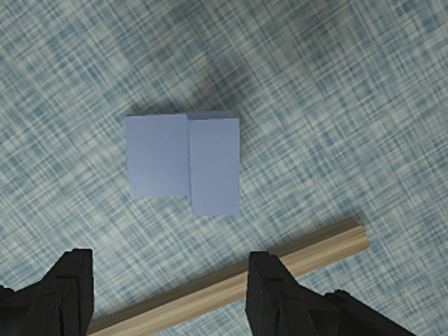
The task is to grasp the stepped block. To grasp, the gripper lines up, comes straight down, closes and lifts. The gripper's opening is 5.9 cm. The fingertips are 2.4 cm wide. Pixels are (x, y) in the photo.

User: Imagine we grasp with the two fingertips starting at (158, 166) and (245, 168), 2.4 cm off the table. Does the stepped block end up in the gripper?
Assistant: Yes
